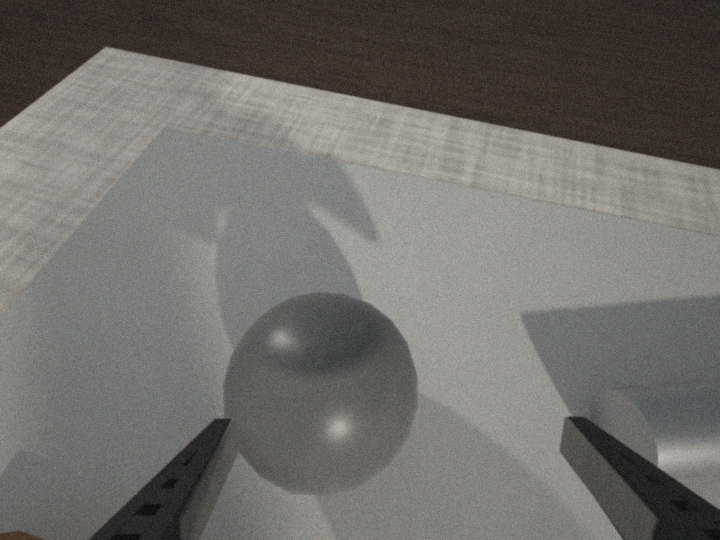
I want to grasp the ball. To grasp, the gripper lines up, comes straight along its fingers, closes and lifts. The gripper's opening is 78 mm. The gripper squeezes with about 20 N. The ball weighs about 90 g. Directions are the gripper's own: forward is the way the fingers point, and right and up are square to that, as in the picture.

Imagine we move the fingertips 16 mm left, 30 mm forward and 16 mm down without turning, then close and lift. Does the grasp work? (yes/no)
yes

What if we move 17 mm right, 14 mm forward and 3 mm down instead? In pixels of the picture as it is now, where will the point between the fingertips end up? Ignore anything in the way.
(455, 410)

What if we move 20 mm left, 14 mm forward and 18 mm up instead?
(319, 341)
